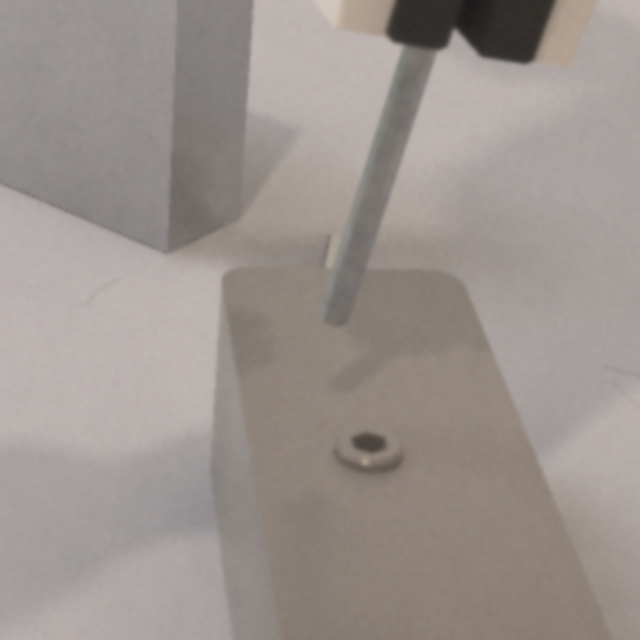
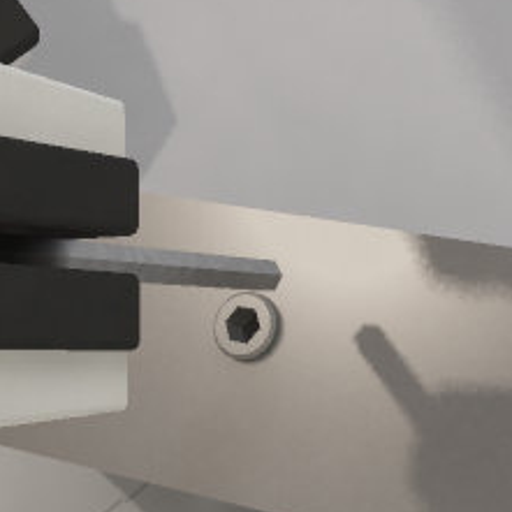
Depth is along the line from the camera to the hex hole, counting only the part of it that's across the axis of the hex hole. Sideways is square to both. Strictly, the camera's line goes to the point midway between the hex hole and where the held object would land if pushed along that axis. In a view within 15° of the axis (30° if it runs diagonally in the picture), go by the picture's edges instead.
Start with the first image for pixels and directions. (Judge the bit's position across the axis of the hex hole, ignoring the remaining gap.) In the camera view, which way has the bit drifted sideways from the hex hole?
To the left
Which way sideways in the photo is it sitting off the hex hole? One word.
left
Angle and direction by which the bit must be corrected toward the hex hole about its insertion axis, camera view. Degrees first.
11° clockwise
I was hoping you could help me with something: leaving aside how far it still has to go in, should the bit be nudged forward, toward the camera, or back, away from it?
forward
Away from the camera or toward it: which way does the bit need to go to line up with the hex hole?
toward
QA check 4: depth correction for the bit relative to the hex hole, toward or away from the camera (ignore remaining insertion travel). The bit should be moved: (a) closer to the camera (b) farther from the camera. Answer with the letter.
a
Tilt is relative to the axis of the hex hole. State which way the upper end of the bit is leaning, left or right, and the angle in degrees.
Right, 11 degrees
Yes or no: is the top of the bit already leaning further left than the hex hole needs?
no
